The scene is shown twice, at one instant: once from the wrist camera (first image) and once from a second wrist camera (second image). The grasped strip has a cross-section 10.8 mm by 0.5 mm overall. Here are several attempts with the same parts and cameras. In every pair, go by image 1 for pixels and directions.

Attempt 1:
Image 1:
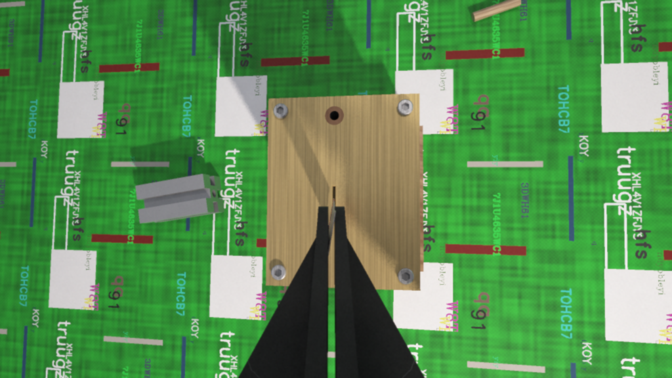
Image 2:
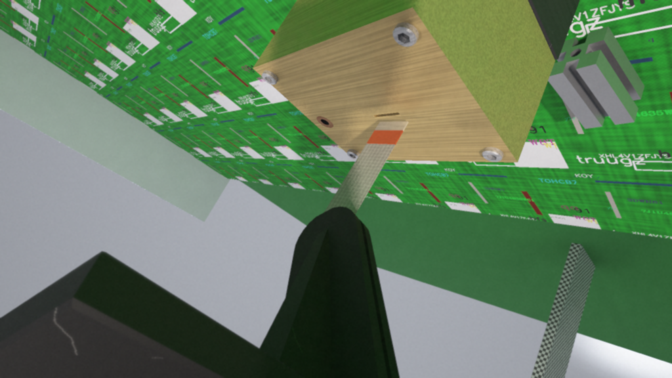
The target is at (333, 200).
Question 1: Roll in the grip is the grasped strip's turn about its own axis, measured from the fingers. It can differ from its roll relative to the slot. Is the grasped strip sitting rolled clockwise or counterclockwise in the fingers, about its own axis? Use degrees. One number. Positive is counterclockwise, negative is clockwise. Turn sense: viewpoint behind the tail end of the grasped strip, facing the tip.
-9
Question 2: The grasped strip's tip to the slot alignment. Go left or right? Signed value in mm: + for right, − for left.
0.5
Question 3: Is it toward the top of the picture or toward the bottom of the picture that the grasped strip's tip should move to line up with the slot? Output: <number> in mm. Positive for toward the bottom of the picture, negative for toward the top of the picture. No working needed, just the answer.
-4.6
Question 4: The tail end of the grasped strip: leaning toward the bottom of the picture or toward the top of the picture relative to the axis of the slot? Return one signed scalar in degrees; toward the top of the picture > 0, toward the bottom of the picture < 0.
-5

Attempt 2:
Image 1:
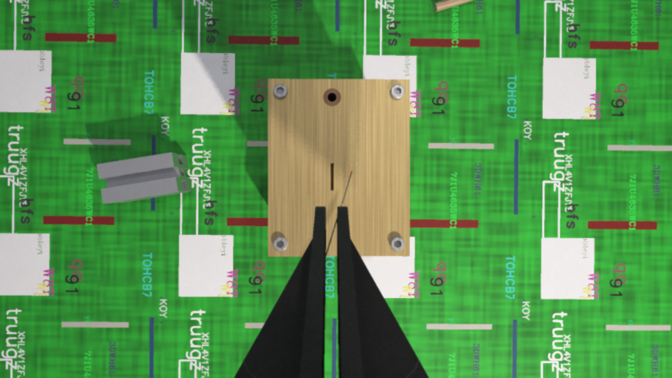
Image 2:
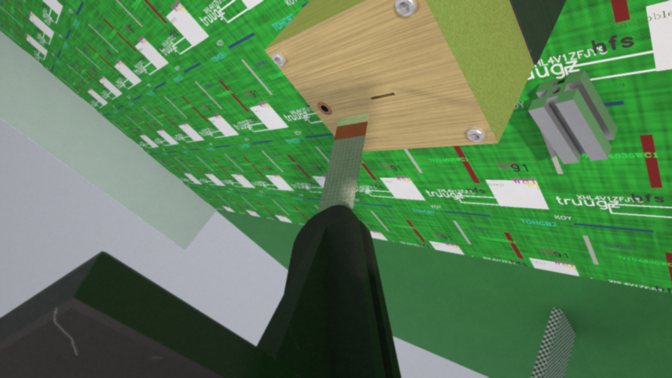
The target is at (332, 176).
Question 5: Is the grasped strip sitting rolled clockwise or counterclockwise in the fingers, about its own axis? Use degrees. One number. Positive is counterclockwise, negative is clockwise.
-15
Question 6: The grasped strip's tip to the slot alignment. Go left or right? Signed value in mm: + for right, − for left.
-6.5
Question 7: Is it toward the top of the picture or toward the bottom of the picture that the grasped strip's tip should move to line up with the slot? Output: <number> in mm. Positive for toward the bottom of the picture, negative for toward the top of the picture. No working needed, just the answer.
-2.2
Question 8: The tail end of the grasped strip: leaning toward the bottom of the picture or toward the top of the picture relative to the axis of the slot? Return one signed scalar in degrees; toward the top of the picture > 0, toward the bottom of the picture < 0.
-20

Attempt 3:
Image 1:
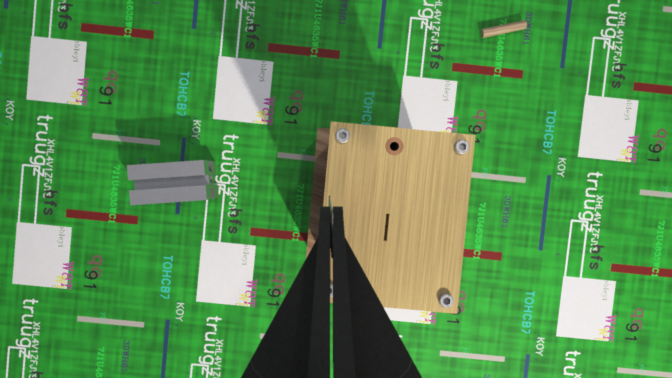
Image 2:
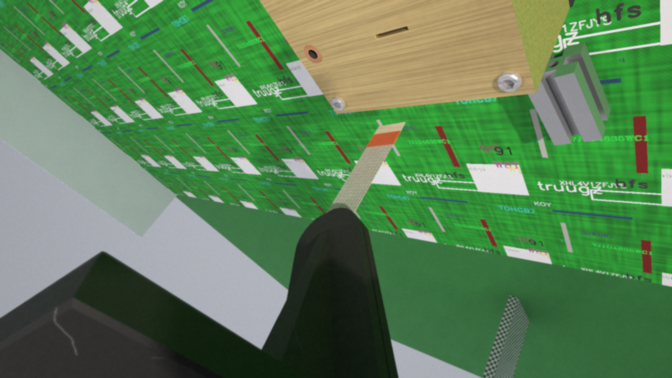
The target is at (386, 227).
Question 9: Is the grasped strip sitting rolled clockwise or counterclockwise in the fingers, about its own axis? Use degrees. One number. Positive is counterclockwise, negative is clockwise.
-1
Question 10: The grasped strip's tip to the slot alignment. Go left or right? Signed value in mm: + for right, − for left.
24.1
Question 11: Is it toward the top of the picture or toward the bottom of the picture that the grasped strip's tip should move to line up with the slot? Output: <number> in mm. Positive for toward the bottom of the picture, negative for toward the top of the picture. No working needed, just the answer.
8.8
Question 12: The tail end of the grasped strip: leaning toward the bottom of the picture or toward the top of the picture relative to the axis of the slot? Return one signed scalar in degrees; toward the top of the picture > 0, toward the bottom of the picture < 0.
-2
